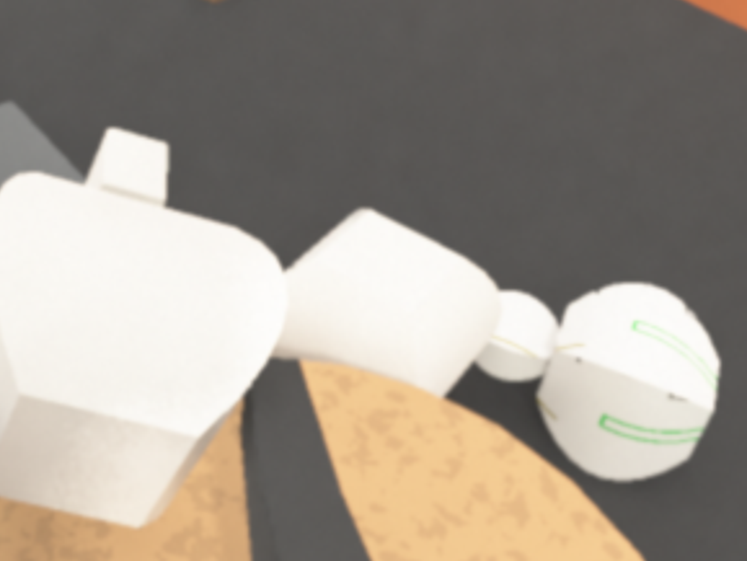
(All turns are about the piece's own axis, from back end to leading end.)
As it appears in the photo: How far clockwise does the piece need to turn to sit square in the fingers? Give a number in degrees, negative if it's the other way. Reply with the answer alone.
-16.7
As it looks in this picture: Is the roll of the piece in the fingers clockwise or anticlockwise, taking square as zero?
Clockwise
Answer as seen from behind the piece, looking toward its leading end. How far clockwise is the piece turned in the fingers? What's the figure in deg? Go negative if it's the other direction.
+16.7
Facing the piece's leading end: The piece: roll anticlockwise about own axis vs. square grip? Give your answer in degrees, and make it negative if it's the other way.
+16.7
